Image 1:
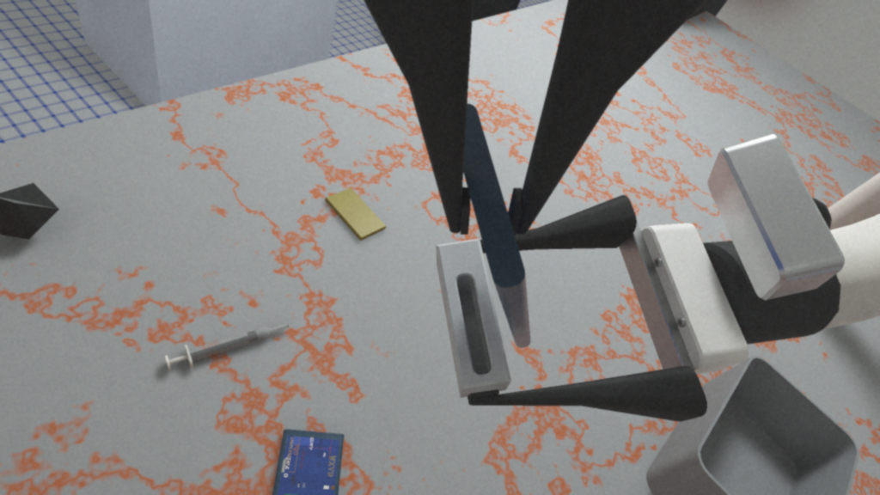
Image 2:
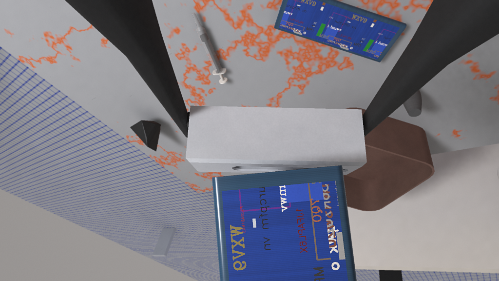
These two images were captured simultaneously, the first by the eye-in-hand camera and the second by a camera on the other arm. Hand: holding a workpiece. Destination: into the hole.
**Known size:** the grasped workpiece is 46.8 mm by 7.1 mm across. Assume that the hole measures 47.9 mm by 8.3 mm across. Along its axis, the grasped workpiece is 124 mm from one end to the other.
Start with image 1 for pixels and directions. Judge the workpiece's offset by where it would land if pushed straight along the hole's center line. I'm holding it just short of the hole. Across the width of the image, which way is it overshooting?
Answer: To the right.
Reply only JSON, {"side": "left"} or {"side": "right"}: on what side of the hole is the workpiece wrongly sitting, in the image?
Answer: {"side": "right"}
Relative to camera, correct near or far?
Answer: Near
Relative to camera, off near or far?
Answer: Far
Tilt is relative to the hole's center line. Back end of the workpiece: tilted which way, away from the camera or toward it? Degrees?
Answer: Toward the camera, 11°
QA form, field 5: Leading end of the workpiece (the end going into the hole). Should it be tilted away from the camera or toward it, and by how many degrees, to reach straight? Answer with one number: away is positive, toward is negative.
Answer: -11°
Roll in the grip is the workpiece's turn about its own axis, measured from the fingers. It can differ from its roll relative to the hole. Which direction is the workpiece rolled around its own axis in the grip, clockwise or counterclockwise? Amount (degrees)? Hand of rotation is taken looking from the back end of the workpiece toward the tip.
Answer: Counterclockwise, 14 deg
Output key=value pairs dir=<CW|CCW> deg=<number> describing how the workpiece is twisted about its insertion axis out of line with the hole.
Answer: dir=CCW deg=3
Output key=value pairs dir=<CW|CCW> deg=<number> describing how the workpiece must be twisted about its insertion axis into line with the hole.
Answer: dir=CW deg=3
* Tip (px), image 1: [510, 297]
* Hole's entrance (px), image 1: [473, 322]
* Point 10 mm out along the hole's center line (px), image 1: [474, 315]
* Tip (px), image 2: [276, 171]
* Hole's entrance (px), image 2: [289, 169]
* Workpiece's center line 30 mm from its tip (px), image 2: [285, 257]
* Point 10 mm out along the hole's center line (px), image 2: [290, 193]
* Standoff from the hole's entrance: 4.4 mm
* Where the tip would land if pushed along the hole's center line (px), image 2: [276, 159]
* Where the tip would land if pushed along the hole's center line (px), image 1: [509, 300]
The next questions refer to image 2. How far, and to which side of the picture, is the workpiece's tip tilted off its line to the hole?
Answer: 5° to the left
